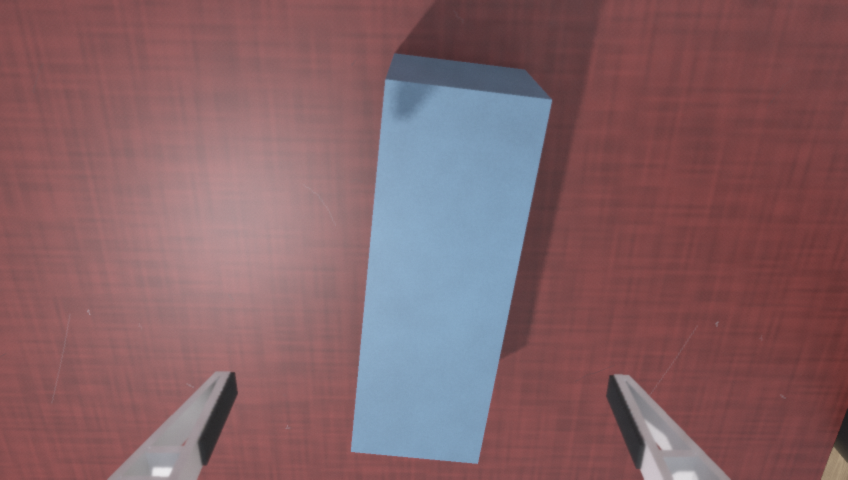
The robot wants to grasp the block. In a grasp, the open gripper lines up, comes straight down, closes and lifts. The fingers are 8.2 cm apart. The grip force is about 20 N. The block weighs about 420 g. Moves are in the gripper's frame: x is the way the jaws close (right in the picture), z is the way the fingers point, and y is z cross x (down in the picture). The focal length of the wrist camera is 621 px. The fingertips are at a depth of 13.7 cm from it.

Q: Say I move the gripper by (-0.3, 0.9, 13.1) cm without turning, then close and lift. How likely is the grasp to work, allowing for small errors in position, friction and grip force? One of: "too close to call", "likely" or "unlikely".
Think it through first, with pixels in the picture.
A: Open fingertips: (319, 205) and (514, 207)
Their height above the table: 1.1 cm
Way in: clear.
The fingers overlap it by 4.8 cm from their tips.
Width at the pads: 5.2 cm
Once gripped, the pads press on it head-on.
Weight: about 420 g
Center of mass: (436, 262), 1.7 cm horizontally from the middle of where it's gripped
The pads can hold that.
Answer: likely

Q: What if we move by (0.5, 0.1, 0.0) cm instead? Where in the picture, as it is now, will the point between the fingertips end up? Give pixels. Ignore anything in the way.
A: (443, 389)

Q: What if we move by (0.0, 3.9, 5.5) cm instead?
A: (422, 376)

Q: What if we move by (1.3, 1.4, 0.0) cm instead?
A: (479, 434)

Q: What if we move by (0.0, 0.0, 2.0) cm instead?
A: (422, 334)

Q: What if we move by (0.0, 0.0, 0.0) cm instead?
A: (420, 383)

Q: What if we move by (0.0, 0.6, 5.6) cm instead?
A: (423, 286)

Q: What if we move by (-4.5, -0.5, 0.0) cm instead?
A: (217, 364)

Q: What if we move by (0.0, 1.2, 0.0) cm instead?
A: (421, 428)
